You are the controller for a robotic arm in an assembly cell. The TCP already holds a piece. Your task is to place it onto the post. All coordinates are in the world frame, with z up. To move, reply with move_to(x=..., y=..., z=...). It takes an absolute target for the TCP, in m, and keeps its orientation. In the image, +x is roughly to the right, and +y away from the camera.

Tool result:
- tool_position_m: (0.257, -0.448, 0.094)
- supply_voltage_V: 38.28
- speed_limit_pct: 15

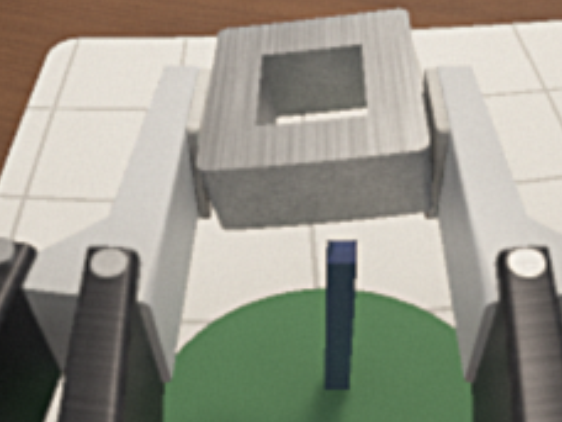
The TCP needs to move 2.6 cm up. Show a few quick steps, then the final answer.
Now at (0.257, -0.448, 0.094)
Move by (0.000, 0.000, 0.026)
x: 0.257 + 0.000 = 0.257
y: -0.448 + 0.000 = -0.448
z: 0.094 + 0.026 = 0.120
So: move_to(x=0.257, y=-0.448, z=0.120)

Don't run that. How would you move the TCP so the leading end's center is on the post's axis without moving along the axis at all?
move_to(x=0.261, y=-0.448, z=0.094)
